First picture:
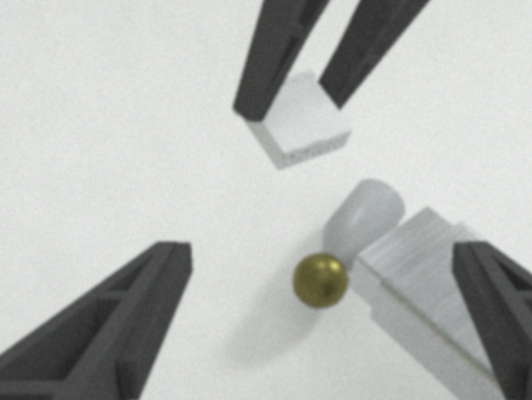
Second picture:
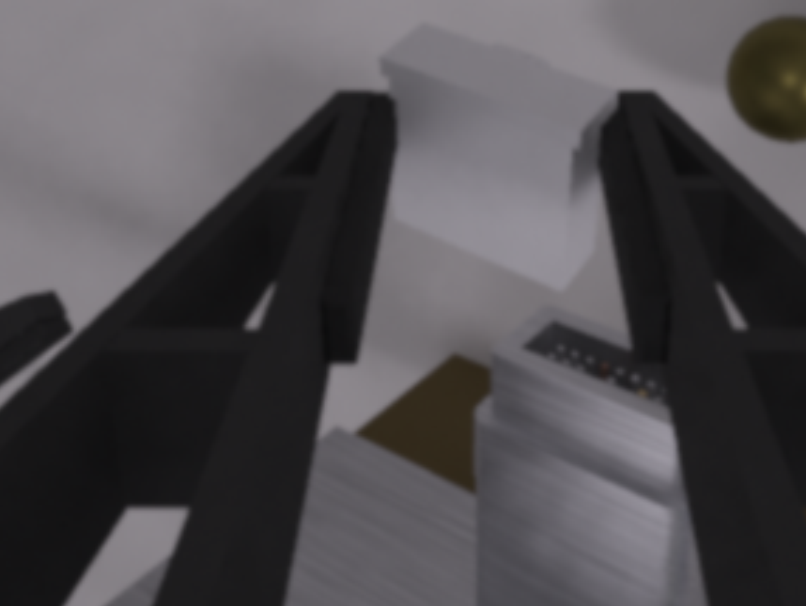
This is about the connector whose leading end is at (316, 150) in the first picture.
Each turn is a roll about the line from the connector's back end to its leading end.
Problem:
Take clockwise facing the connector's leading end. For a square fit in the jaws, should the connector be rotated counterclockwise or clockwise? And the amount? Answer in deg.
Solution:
Clockwise, 31°
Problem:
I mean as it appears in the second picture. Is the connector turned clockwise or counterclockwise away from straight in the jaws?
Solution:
Clockwise
